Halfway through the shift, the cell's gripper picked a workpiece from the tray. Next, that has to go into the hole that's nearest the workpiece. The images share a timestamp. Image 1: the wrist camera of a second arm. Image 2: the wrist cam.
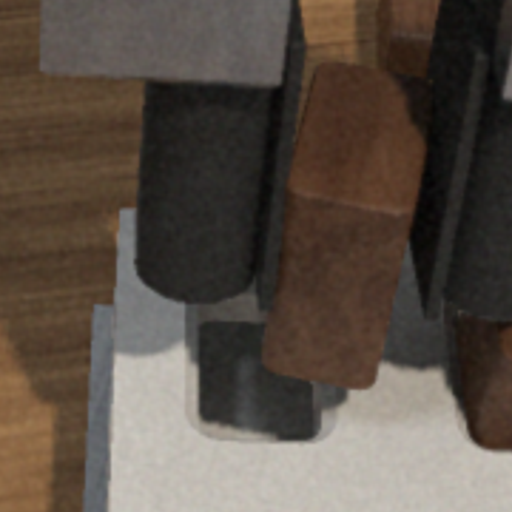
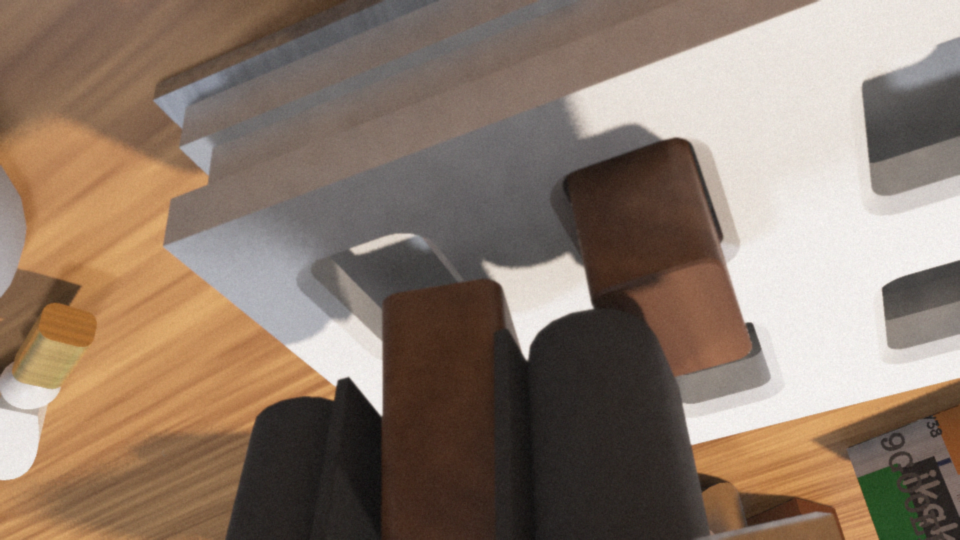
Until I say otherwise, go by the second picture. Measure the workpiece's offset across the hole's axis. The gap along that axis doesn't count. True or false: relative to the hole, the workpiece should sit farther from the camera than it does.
True
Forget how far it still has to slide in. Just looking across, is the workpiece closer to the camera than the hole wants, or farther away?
closer
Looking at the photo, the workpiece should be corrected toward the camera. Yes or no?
No
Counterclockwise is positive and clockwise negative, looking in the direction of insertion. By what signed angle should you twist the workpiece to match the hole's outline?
+12.5°
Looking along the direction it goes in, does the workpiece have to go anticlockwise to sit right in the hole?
Yes
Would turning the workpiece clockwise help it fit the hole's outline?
No.
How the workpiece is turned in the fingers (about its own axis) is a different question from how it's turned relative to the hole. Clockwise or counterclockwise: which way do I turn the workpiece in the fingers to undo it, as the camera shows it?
counterclockwise
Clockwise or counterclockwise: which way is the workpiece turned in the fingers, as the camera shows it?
clockwise
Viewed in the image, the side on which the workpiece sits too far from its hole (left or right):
Right
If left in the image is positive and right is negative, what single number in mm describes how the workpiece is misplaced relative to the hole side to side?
-7 mm
